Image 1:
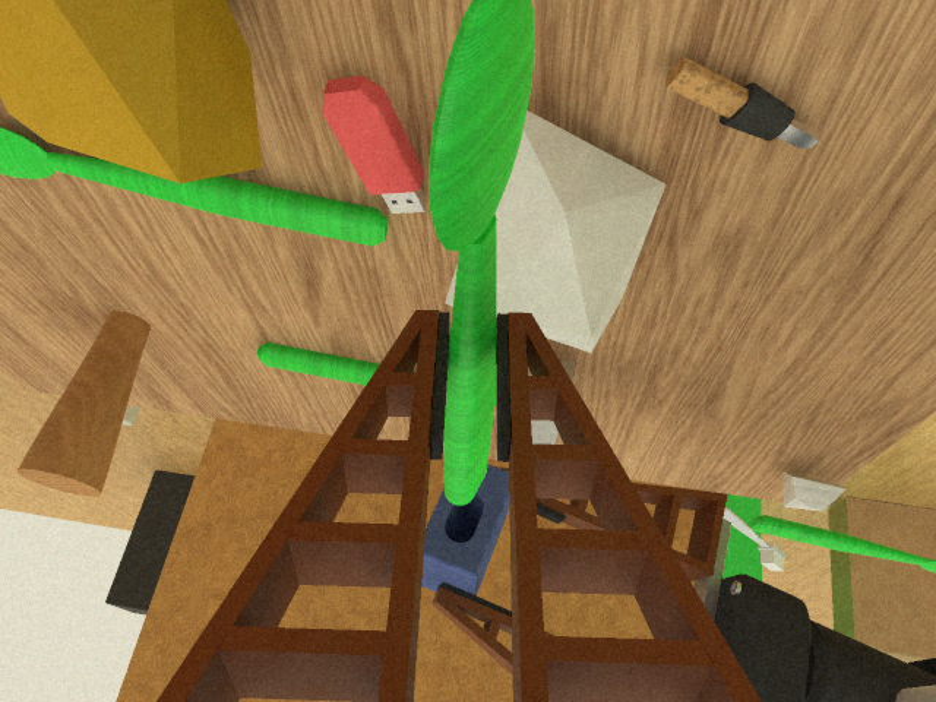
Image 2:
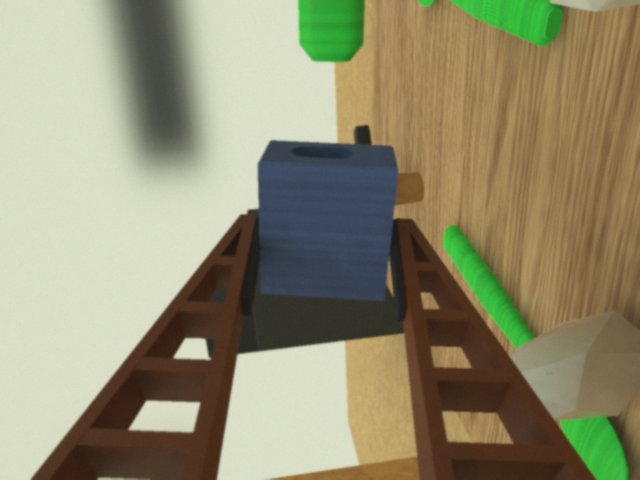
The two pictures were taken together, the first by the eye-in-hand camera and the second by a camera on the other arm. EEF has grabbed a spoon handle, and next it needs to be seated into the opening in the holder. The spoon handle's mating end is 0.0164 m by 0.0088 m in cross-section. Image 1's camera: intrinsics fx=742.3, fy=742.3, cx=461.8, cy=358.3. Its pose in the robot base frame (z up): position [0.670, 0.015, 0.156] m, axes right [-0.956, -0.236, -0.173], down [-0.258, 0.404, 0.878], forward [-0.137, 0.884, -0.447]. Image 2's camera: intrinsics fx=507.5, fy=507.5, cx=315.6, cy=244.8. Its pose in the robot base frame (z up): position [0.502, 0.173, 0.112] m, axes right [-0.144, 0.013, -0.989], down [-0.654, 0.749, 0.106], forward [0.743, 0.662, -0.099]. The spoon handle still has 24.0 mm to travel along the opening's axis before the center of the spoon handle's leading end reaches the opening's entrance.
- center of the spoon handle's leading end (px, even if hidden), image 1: (465, 484)
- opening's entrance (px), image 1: (464, 517)
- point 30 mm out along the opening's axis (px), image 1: (467, 482)
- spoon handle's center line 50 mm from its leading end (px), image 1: (469, 412)
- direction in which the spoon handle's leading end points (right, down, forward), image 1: [-0.01, 0.49, 0.87]
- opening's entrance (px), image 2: (322, 152)
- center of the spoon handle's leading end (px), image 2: (331, 60)
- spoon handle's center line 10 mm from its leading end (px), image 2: (331, 18)
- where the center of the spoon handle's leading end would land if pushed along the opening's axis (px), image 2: (327, 151)
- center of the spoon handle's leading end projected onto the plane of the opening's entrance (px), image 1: (463, 511)
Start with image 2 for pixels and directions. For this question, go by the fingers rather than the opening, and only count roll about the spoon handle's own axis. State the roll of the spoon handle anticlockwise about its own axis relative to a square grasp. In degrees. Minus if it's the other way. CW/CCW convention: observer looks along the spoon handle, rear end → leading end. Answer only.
-26
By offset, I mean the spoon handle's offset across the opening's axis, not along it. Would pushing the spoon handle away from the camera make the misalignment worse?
Yes
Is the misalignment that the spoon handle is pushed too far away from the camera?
Yes
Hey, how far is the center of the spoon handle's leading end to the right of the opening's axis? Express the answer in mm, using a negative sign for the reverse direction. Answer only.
1.5
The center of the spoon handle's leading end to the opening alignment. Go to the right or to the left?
left
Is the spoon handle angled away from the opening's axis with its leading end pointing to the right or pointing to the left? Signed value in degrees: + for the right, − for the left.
2
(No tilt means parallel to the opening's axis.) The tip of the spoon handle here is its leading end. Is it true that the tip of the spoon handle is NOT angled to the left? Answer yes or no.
yes
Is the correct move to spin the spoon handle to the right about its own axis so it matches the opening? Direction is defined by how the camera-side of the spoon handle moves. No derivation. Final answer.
yes
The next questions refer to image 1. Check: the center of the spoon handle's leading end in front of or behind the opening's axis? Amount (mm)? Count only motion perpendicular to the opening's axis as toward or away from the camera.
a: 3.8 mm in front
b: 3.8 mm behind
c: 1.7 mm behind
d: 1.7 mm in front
c
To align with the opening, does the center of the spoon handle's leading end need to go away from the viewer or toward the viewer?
toward
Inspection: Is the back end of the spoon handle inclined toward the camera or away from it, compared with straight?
The back end is inclined 2° toward the camera.
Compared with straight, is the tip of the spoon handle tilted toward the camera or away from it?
The tip is tilted 2° away from the camera.
